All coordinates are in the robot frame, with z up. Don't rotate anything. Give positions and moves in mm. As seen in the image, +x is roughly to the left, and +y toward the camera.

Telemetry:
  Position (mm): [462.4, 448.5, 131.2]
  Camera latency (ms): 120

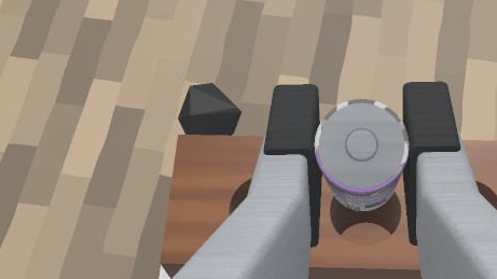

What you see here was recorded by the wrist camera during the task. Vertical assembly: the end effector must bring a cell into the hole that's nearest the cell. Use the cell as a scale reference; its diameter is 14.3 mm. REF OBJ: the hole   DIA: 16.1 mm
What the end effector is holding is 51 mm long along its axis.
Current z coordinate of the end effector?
131.2

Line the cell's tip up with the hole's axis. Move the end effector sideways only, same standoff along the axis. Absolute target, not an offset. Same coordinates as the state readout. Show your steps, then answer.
Now at [462.4, 448.5, 131.2]
Move by [-0.5, 0.2, 0.0]
x: 462.4 - 0.5 = 461.9
y: 448.5 + 0.2 = 448.7
z: 131.2 + 0.0 = 131.2
So: [461.9, 448.7, 131.2]
